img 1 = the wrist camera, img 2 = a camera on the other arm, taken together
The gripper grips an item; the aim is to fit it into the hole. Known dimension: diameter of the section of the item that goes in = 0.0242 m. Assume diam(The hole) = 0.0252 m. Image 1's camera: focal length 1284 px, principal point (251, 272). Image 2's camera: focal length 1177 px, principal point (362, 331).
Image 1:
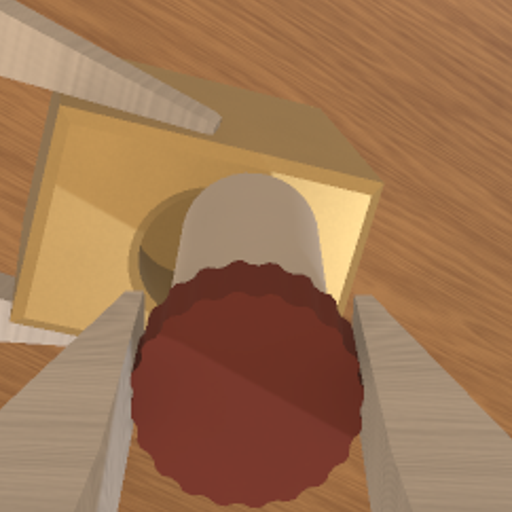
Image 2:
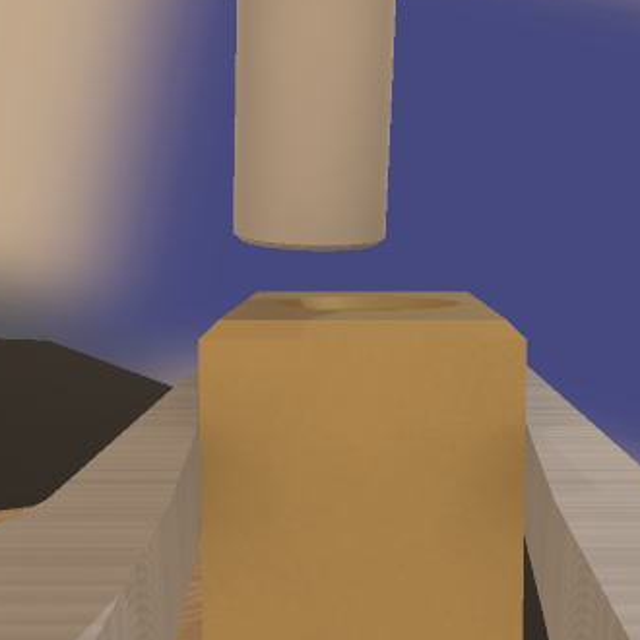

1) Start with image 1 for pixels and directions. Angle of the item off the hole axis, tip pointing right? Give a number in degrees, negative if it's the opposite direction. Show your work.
Tip at (250, 237)
50 mm back along its center line: (248, 347)
If it were straight, that would be at (295, 344)
The difference has a component of 45.4 px left
At about 7.11 px/mm, that's 45.4 / 7.11 = 6.4 mm
Its tail end leans asin(6.4 / 50) = 7° that way, so its tip points right
So: 7

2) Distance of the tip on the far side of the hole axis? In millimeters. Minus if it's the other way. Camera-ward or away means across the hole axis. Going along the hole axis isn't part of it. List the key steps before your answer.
Image 1: tip at (250, 237), hole at (206, 263)
Image 2: tip at (309, 239), hole at (368, 302)
Let g be the gap along the axis, d the offset away from image 1's camera, and s the offset to the right in image 1
s ≈ 9.0 mm
In image 1 it looks -2.2 mm out along the axis: 0.33 g + 0.94 d - 0.05 s = -2.2
In image 2 it looks 10.0 mm out along the axis: 1.0 g + 0.04 d + 0.06 s = 10.0
Solving: g = 9.7 mm, d = -5.3 mm
So: -5.3

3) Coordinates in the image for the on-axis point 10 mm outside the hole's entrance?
(212, 281)

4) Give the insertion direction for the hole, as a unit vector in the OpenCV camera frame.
[-0.13, -0.33, 0.94]

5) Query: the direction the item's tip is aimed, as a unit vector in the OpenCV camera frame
[0.01, -0.33, 0.94]

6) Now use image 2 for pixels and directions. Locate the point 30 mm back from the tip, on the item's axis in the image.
(315, 46)

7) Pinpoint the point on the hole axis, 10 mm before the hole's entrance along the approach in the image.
(368, 238)

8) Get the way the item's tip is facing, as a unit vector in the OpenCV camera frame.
[-0.04, 0.97, 0.22]

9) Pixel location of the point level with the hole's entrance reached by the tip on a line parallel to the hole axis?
(309, 300)

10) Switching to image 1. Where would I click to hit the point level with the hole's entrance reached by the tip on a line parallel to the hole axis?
(243, 221)

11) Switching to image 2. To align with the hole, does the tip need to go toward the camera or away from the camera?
toward

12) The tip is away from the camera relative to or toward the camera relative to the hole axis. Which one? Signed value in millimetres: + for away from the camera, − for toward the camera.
4.7

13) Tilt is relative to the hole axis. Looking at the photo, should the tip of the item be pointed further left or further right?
It should be pointed further right.
